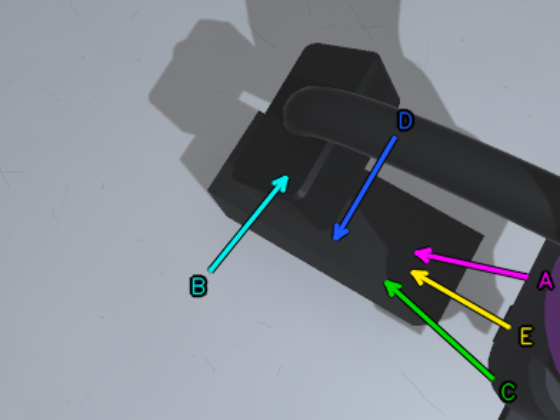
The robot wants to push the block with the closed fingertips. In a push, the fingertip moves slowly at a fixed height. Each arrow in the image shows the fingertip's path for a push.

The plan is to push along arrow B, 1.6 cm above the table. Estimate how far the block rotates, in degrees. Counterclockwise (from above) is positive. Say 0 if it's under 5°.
-37
